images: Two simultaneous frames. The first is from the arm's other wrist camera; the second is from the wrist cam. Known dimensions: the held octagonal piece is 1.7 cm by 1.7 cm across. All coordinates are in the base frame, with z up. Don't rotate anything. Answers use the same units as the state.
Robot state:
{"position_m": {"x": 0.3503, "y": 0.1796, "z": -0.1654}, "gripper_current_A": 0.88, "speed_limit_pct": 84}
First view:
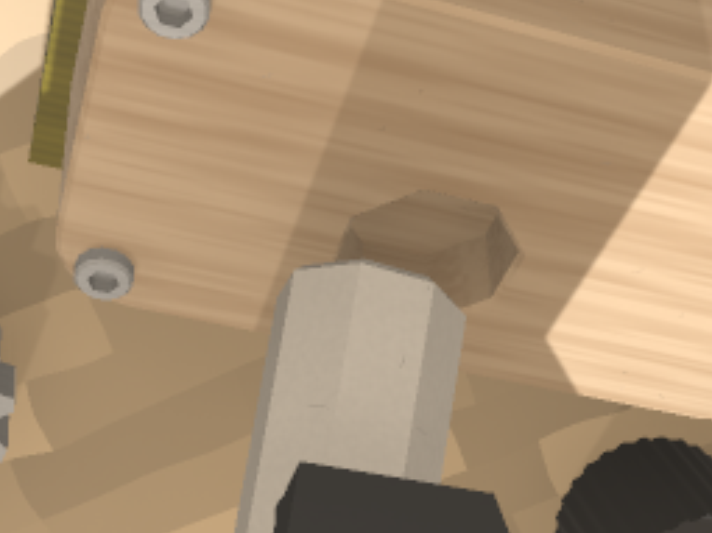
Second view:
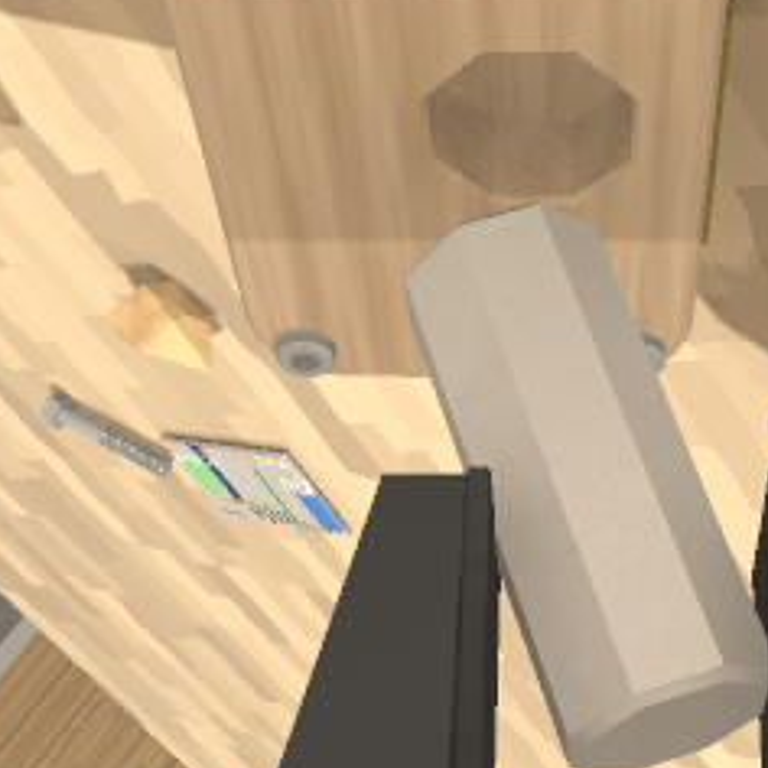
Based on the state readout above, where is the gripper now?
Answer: {"x": 0.3503, "y": 0.1796, "z": -0.1654}
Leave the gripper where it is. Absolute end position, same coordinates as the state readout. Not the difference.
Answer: {"x": 0.3503, "y": 0.1796, "z": -0.1654}
